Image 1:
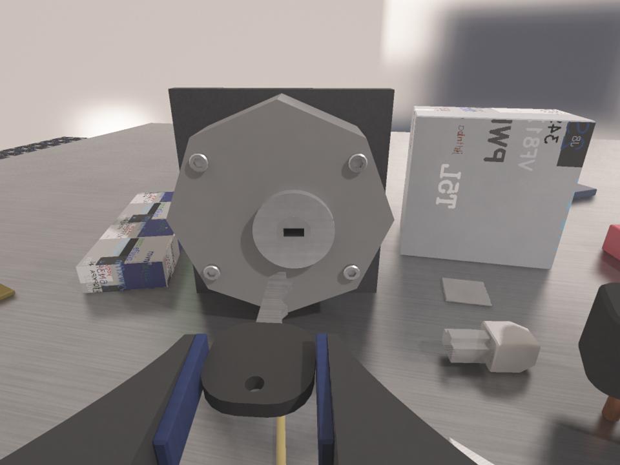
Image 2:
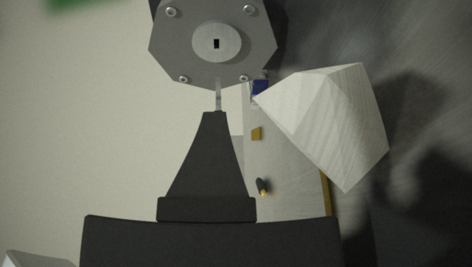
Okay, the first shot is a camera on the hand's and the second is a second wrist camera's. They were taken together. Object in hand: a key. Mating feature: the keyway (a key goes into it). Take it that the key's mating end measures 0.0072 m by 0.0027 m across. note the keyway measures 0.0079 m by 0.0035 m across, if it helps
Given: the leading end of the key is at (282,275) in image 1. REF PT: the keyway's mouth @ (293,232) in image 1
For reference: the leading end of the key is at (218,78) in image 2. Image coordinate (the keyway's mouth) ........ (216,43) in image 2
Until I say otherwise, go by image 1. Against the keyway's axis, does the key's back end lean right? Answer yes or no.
No
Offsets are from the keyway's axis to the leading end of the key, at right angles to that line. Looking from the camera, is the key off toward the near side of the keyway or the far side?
Far side
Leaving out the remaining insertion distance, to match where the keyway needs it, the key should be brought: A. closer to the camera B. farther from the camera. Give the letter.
A
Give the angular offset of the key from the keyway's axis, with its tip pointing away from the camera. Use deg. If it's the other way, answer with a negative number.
-2
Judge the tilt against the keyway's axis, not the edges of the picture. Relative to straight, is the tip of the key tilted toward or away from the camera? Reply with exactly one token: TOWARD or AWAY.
TOWARD
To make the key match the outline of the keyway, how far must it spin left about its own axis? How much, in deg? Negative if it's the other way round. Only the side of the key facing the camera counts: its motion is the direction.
0
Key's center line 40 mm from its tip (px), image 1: (258,374)
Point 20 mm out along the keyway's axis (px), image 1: (291,257)
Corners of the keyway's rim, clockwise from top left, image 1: (283,228), (304,228), (304,236), (283,236)
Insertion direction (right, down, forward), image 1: [-0.01, -0.41, 0.91]
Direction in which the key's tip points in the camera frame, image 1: [0.06, -0.43, 0.90]
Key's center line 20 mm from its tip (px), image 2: (218,108)
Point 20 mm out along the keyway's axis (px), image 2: (215,64)
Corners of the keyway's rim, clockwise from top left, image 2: (213,38), (219,38), (219,48), (214,48)
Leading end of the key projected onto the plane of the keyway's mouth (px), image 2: (219,47)
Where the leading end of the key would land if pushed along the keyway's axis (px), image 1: (287,236)
